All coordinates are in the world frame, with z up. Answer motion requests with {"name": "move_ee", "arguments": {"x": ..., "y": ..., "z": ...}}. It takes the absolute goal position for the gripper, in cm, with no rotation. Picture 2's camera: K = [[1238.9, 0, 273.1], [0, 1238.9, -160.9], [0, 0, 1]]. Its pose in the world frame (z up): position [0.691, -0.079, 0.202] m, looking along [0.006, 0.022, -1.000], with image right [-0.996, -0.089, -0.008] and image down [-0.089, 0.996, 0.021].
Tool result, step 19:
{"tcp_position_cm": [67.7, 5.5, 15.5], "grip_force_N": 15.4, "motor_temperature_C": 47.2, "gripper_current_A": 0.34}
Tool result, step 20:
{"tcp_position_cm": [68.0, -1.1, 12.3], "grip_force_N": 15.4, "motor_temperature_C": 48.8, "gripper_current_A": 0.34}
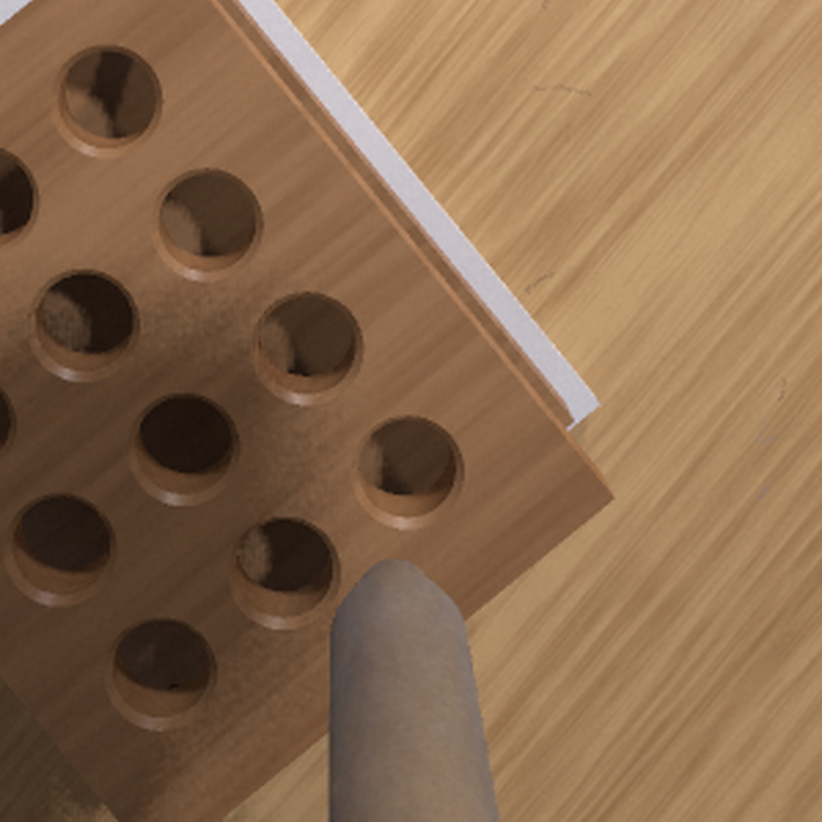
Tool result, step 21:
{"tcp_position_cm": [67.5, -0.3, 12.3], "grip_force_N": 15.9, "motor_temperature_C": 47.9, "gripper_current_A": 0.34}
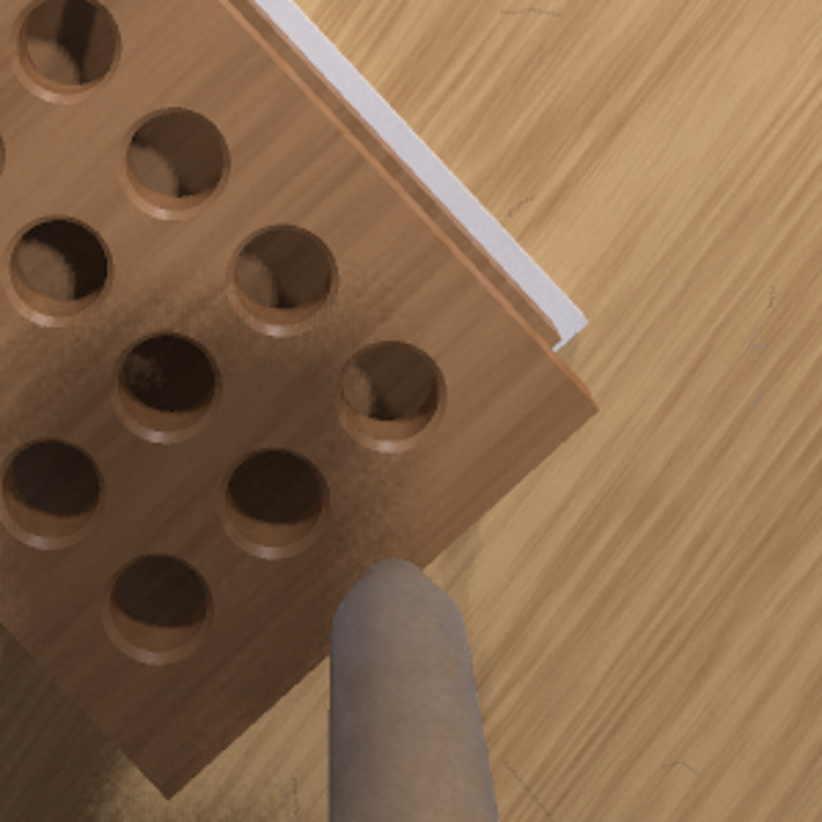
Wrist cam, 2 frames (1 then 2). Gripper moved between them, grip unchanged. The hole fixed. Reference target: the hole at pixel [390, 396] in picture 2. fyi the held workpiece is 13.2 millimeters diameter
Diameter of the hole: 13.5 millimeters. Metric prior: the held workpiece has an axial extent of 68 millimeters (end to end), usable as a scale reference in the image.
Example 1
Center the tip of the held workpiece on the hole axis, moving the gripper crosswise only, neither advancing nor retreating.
{"name": "move_ee", "arguments": {"x": 67.2, "y": -0.3, "z": 12.3}}
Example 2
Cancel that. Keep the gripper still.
{"name": "move_ee", "arguments": {"x": 67.5, "y": -0.3, "z": 12.3}}
